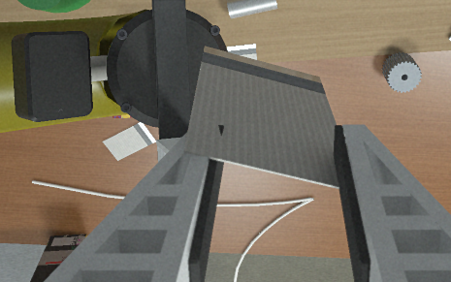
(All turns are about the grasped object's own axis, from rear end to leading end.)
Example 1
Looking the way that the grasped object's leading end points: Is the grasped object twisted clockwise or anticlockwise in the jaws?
Clockwise
